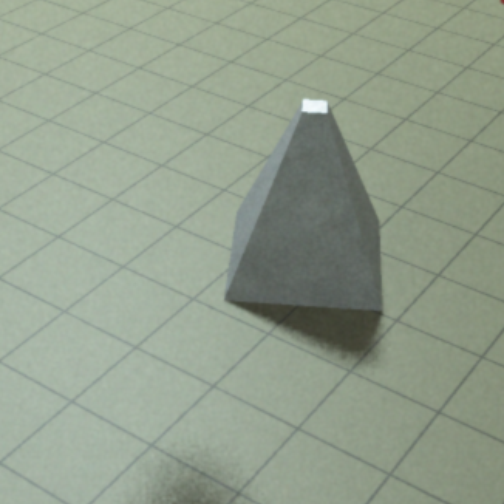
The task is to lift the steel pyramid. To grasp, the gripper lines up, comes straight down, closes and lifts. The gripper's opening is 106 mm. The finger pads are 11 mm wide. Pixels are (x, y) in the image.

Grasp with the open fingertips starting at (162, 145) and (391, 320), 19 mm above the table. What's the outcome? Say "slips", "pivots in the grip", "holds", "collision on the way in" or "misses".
slips
